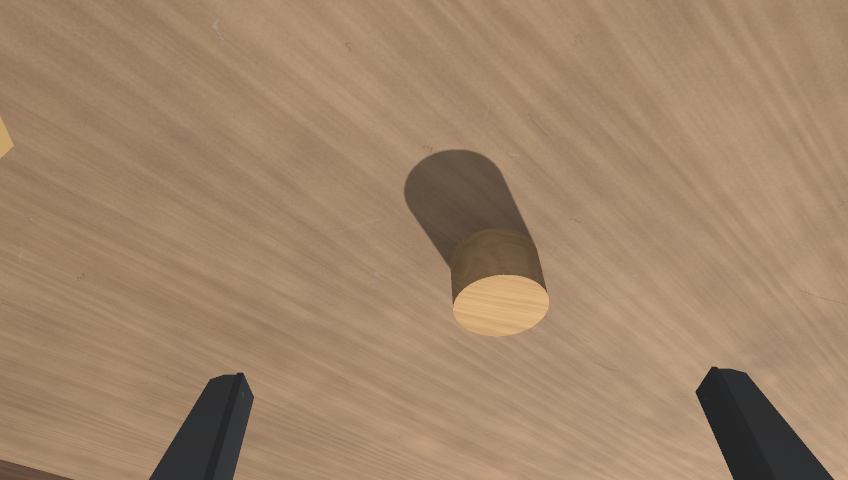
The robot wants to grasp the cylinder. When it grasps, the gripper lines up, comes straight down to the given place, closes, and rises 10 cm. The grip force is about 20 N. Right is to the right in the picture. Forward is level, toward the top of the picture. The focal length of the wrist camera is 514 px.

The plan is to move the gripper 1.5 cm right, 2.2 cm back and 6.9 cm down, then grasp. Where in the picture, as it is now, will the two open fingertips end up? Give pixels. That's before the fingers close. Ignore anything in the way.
(358, 237) and (638, 234)

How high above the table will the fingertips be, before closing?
0.8 cm

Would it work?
No.

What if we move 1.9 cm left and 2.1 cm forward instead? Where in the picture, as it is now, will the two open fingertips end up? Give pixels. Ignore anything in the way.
(116, 322) and (638, 316)

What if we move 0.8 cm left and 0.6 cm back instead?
(220, 400) and (656, 394)

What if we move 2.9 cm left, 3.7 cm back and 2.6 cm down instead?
(198, 374) and (519, 370)

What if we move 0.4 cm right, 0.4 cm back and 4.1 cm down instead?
(303, 258) and (650, 253)

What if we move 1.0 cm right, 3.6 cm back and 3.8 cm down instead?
(337, 339) and (641, 335)

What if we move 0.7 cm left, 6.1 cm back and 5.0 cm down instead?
(301, 352) and (563, 349)
